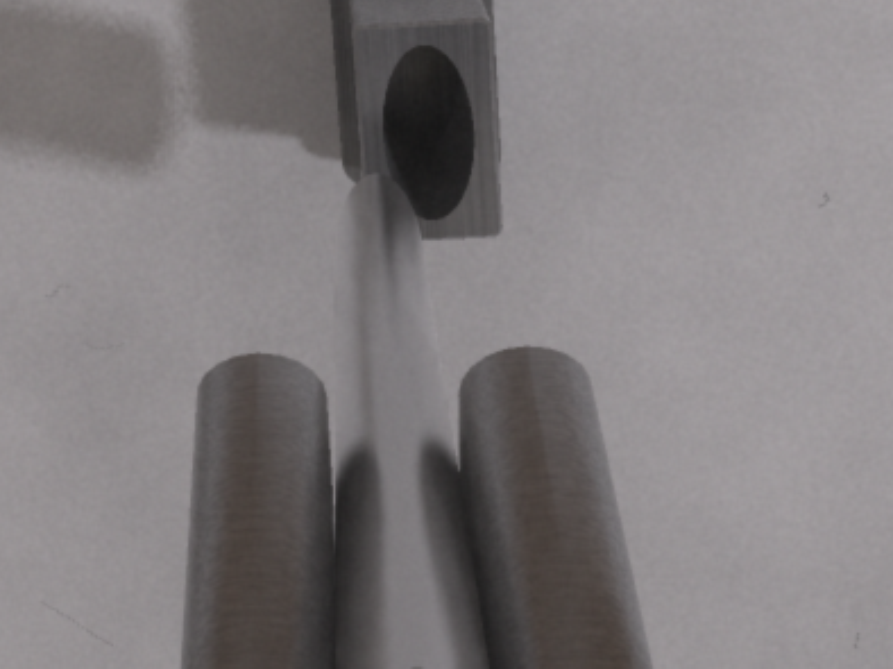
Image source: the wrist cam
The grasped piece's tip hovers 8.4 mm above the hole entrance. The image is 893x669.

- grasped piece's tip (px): (379, 264)
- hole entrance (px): (428, 133)
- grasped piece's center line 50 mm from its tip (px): (404, 576)
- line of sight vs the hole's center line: 21°
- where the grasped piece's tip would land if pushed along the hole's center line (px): (375, 225)
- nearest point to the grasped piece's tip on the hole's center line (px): (435, 167)
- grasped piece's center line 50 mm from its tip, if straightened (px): (415, 637)
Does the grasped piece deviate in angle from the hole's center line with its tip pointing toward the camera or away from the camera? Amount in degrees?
away, 5°
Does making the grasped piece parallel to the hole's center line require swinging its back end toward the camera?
no
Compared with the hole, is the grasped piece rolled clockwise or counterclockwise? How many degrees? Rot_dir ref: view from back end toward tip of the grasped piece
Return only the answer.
clockwise, 1°
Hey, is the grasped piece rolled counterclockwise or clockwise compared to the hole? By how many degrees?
clockwise, 1°
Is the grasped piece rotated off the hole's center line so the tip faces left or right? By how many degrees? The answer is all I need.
0°
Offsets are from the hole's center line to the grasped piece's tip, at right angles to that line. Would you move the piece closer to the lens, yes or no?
Yes
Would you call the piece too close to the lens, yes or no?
No
